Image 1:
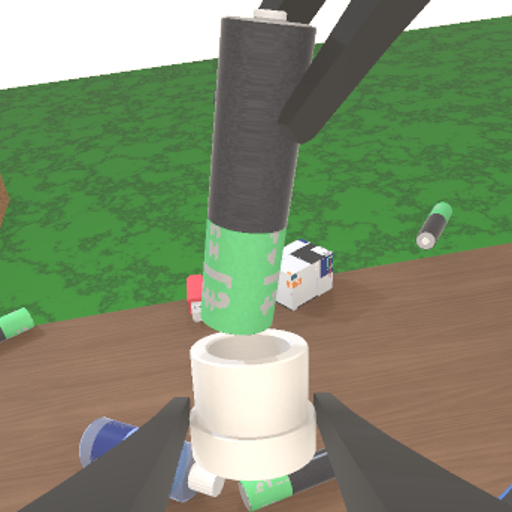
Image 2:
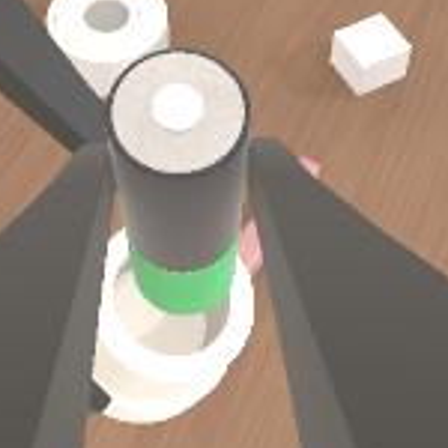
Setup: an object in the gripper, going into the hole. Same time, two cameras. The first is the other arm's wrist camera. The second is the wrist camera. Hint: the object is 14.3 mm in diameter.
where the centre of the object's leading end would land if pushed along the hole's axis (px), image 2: (173, 277)
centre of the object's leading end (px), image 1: (236, 318)
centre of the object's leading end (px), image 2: (184, 265)
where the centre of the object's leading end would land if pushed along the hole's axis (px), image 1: (238, 348)
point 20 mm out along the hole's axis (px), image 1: (243, 245)
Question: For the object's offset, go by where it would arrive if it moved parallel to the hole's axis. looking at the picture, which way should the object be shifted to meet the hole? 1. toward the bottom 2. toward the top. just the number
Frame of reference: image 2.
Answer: 1
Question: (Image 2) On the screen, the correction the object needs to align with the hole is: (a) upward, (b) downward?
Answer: (b) downward
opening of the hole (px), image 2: (173, 295)
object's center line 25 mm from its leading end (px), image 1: (250, 190)
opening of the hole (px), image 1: (248, 345)
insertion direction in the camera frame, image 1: [0.06, 0.93, 0.37]
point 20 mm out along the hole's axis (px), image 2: (211, 252)
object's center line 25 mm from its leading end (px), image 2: (181, 201)
